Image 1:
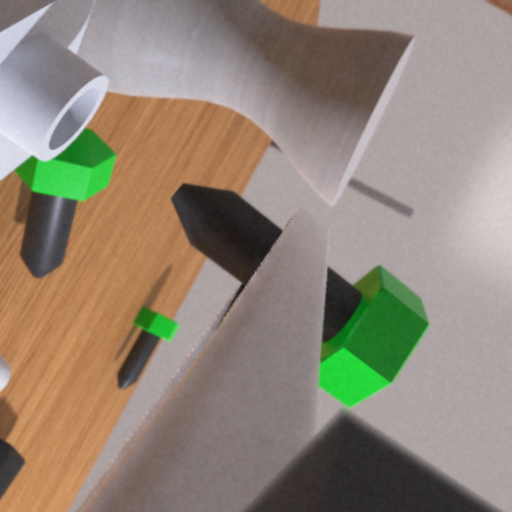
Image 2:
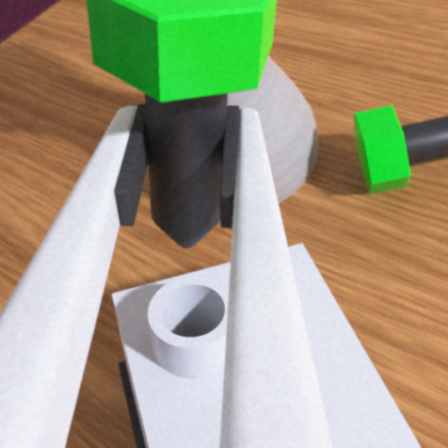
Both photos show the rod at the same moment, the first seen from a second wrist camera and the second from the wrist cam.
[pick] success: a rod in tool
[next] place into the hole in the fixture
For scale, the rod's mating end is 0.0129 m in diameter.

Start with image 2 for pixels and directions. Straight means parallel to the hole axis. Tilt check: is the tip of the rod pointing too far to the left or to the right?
left

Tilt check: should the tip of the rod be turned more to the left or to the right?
right

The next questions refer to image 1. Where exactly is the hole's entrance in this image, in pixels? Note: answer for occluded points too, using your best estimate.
(74, 118)

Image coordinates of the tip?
(177, 190)

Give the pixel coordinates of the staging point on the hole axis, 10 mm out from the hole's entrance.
(125, 154)

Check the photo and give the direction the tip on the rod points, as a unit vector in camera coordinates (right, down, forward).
[-0.74, -0.60, -0.31]

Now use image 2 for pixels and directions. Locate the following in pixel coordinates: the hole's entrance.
(192, 309)

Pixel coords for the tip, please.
(186, 241)

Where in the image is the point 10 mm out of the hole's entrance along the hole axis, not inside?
(189, 278)

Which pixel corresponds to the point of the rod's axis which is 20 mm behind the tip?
(186, 157)

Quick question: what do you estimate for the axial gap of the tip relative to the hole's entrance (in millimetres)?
20.6

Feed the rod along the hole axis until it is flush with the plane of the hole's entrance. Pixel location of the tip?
(192, 309)

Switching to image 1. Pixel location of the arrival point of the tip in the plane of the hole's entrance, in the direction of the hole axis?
(74, 118)
